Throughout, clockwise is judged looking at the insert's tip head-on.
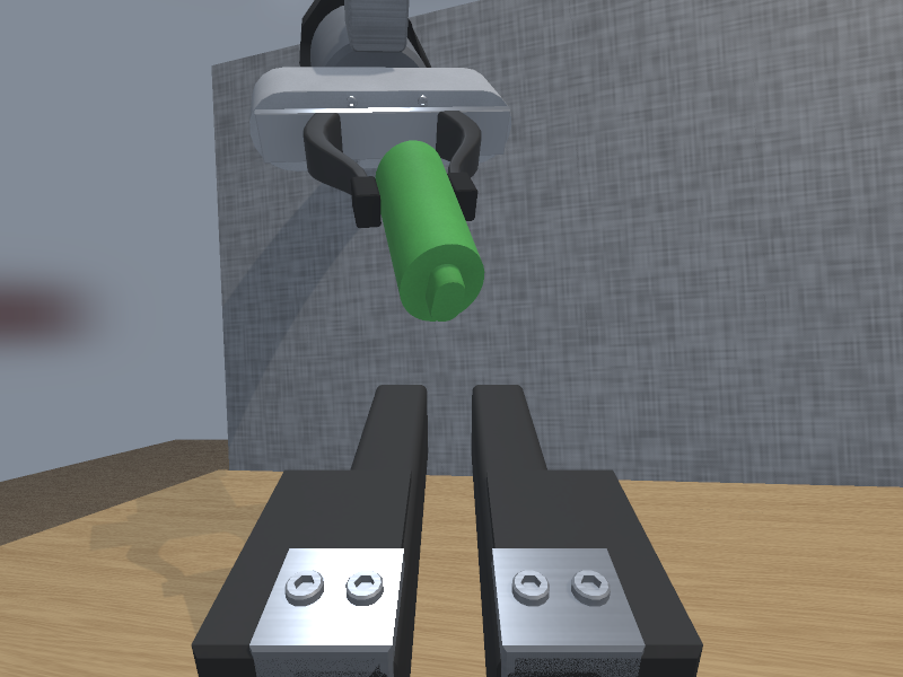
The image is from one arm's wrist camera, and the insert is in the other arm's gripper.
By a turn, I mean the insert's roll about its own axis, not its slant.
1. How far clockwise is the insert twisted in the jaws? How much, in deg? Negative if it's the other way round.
+6
